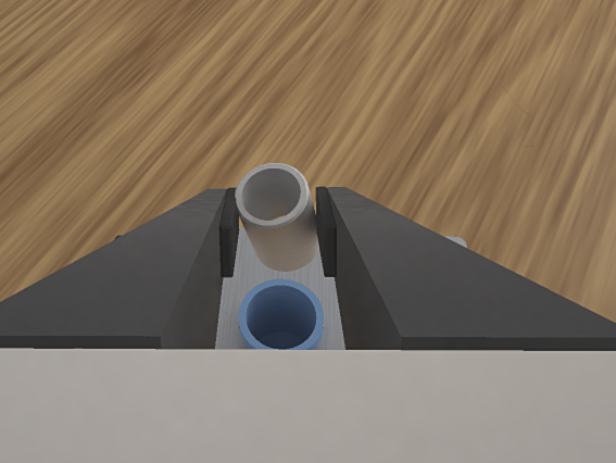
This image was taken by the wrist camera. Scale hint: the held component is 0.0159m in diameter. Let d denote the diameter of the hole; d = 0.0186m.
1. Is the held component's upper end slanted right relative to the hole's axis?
No

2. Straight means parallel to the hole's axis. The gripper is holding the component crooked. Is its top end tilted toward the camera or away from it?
toward

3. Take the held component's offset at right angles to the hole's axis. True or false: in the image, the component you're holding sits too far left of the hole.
False

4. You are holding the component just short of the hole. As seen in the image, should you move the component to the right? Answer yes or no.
No

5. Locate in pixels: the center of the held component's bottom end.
(286, 239)

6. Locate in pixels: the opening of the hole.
(281, 316)

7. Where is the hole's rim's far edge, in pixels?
(280, 285)

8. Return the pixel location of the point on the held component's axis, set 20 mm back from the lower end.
(271, 195)

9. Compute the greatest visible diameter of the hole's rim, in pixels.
71 px

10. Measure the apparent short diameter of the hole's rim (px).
64 px

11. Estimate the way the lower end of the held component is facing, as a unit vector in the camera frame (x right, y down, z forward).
[0.23, 0.60, 0.77]

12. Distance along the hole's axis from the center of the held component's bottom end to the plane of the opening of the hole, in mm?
35 mm

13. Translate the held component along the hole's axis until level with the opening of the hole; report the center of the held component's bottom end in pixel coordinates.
(287, 316)
